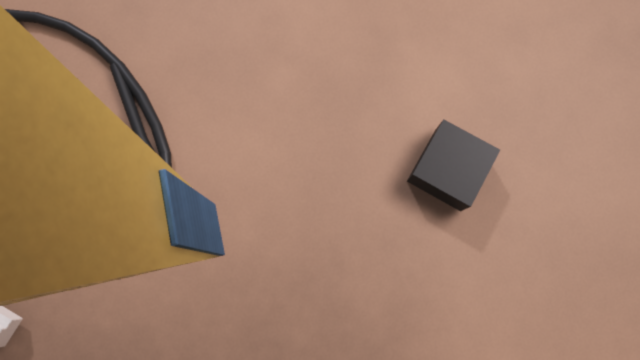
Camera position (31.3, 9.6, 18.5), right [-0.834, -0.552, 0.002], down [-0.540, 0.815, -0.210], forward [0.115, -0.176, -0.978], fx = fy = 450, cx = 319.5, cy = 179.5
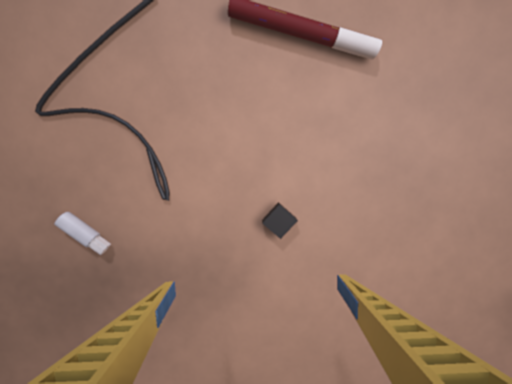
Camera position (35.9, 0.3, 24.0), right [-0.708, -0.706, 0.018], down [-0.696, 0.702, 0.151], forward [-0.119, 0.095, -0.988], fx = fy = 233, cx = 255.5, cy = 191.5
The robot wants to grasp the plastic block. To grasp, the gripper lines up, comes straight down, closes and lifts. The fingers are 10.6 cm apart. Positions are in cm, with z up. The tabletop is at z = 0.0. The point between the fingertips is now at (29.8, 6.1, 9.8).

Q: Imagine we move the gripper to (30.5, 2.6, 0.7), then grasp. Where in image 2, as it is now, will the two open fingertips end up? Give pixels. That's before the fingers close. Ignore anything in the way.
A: (221, 211) and (325, 207)

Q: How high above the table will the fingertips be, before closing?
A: 0.7 cm

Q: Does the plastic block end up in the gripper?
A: No

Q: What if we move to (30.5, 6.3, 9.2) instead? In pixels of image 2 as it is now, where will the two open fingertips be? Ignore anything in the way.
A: (168, 278) and (323, 271)

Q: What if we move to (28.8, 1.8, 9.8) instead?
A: (232, 255) and (395, 248)

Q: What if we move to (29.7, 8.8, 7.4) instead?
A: (161, 295) and (299, 289)

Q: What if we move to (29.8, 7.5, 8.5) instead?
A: (167, 291) and (315, 285)
